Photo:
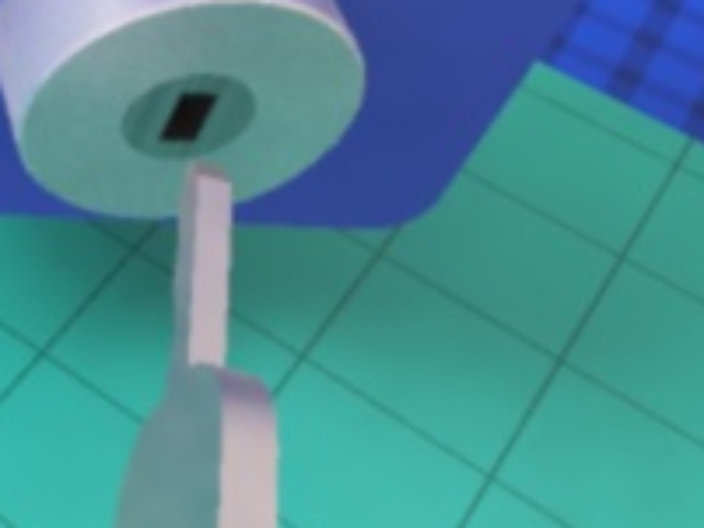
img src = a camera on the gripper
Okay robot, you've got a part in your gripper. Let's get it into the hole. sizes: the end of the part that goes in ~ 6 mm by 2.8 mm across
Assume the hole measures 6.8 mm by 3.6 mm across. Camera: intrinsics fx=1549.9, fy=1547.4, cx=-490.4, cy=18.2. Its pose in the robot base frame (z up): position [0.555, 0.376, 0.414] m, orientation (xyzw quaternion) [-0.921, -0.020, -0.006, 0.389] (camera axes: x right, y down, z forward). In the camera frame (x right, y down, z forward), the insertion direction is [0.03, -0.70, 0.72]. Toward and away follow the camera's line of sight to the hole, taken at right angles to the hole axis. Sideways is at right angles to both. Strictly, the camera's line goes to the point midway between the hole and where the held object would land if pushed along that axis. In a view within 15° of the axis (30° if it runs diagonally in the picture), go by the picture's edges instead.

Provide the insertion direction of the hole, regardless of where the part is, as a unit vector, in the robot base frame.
[0.00, 1.00, 0.00]
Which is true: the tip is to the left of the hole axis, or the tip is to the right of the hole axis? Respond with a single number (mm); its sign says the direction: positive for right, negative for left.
0
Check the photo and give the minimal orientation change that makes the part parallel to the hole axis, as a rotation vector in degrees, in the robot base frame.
[-9, 0, 15]
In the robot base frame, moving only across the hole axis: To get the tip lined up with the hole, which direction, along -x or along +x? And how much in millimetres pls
+x, 1 mm
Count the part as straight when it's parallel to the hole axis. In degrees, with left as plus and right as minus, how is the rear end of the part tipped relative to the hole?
+18.0°
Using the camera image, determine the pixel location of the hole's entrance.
(188, 117)
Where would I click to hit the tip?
(204, 169)
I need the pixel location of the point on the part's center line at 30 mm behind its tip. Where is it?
(188, 479)
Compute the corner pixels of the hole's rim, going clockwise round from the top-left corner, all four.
(180, 91), (219, 93), (195, 142), (157, 140)
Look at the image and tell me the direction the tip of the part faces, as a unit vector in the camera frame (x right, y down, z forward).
[0.30, -0.76, 0.57]
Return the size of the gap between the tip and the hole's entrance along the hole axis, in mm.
7 mm
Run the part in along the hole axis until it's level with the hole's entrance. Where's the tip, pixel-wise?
(182, 110)
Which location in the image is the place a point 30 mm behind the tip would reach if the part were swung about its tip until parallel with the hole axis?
(318, 469)
